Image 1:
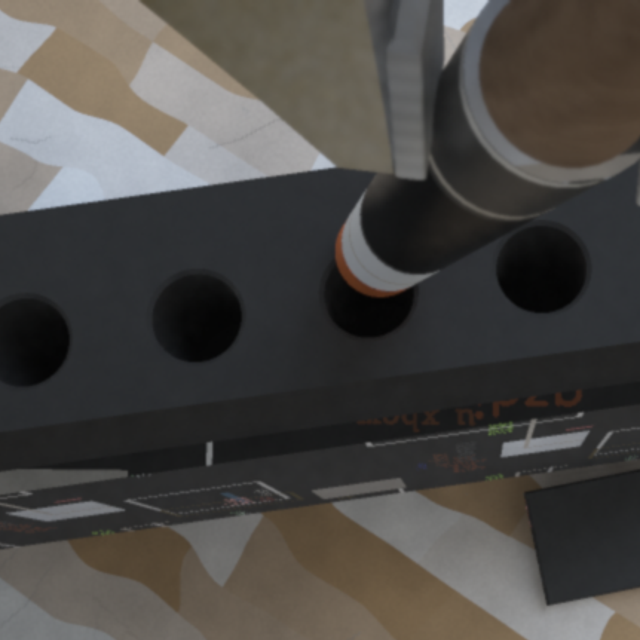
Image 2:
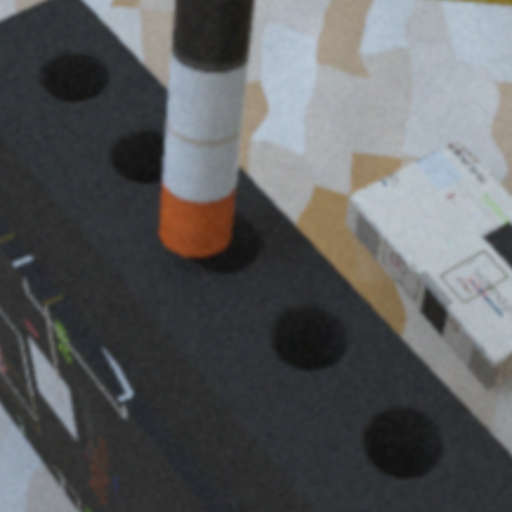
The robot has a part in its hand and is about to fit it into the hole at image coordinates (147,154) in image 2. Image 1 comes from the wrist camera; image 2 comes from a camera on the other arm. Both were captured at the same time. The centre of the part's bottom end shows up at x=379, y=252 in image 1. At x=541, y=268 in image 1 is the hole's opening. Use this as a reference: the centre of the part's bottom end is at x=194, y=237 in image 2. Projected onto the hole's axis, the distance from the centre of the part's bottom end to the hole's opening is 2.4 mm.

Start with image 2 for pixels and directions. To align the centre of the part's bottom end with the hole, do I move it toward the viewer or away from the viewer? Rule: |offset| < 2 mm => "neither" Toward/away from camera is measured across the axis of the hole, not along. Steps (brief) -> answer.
Image 2: lower end at x=194, y=237, hole at x=147, y=154
Image 1: lower end at x=379, y=252, hole at x=541, y=268
Let g be the gap along the axis, d the offset away from image 2's camera, and s the offset to the right in image 2
s ≈ 7.9 mm
In image 2 it looks -14.9 mm out along the axis: 0.64 g + 0.77 d - 0.02 s = -14.9
In image 1 it looks -22.3 mm across the axis (right is positive): 0.97 d - 0.24 s = -22.3
Solving: g = 2.3 mm, d = -21.0 mm
=> Away

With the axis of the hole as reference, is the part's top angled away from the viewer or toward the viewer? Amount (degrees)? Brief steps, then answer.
If it were straight, the part would be seen about 36° from end-on
It's seen about 50° from end-on
Its top leans 50 - 36 = 14° away from the viewer, so its lower end points toward the viewer
=> 14° away

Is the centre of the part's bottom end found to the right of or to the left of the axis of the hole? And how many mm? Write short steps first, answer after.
Lower end at x=194, y=237, hole at x=147, y=154
Gap along the axis ≈ 2.4 mm
Pushed straight in, it lands at x=195, y=245
Its miss has a component of 44.4 px to the right
Scale that way ≈ 5.64 px/mm
Offset = 44.4 / 5.64 = 7.9 mm
=> 7.9 mm right

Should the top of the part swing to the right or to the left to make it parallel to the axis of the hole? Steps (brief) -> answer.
Lower end at x=194, y=237
30 mm back along its center line: x=207, y=94
If it were straight, that would be at x=193, y=125
The difference has a component of 16.0 px to the right
At about 6.34 px/mm, that's 16.0 / 6.34 = 2.5 mm
Its top leans asin(2.5 / 30) = 5° that way, so its lower end points to the left
=> Left
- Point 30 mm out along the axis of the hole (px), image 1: x=554, y=198
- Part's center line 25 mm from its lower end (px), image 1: x=401, y=231
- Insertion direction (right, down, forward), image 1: [0.02, 0.16, 0.99]
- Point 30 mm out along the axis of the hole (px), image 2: x=140, y=40
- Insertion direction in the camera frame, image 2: [-0.09, 0.65, 0.76]
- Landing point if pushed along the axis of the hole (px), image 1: x=380, y=257

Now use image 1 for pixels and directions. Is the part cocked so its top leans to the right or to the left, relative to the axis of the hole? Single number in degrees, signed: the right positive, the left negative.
+10

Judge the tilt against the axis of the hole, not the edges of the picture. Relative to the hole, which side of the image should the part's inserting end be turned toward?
Right
